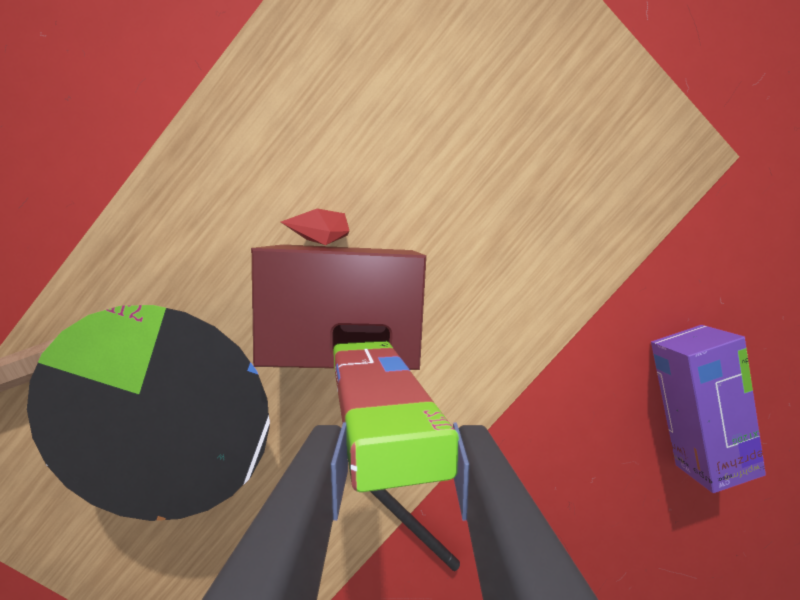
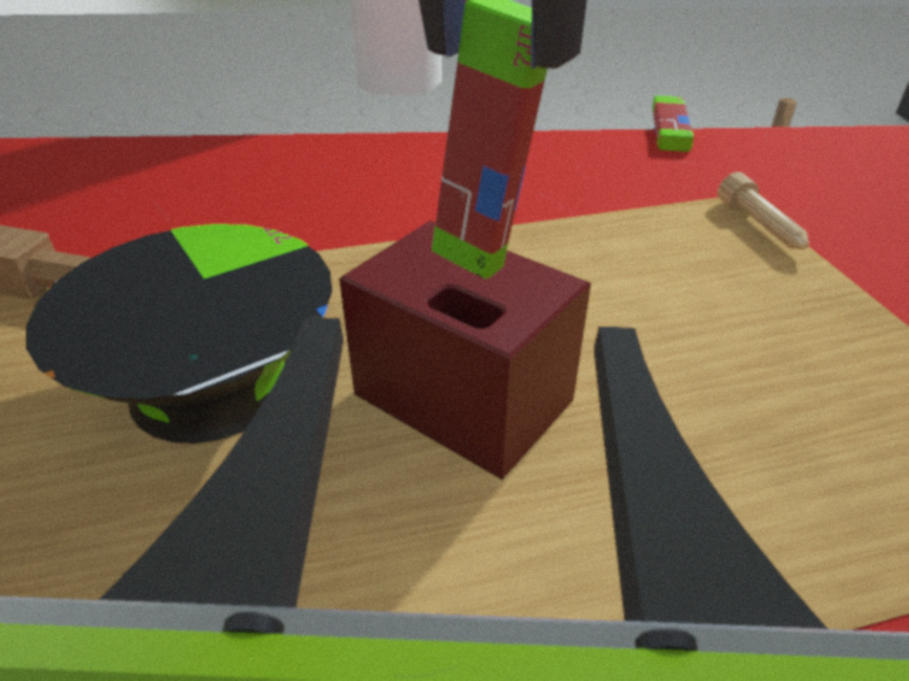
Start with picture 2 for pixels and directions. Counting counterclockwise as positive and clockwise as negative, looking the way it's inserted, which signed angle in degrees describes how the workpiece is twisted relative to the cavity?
3°
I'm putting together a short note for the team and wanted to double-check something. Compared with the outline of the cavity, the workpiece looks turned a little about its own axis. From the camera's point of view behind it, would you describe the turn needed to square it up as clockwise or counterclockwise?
Clockwise
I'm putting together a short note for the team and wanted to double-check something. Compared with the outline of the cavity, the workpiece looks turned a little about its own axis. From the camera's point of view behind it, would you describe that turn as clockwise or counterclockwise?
Counterclockwise
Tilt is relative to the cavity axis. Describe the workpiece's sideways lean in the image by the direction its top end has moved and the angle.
Right, 8°
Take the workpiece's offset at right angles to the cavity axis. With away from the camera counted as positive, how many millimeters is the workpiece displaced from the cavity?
-1.1 mm
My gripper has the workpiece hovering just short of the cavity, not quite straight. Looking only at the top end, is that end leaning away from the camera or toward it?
Toward the camera.
